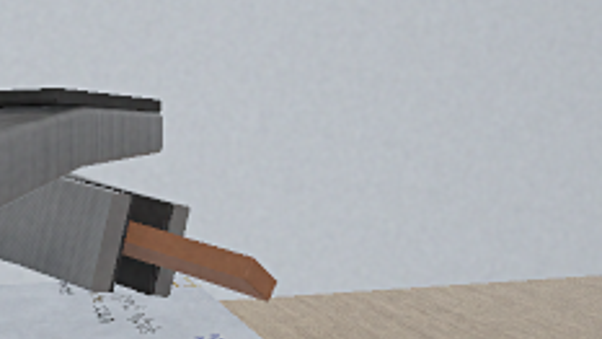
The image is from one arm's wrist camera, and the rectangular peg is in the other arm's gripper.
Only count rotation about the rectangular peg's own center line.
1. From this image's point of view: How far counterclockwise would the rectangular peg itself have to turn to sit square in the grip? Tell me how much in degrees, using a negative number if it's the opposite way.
+21
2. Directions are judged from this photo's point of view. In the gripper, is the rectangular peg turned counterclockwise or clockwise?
Clockwise
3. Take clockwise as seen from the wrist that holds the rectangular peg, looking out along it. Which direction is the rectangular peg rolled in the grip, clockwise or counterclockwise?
Counterclockwise
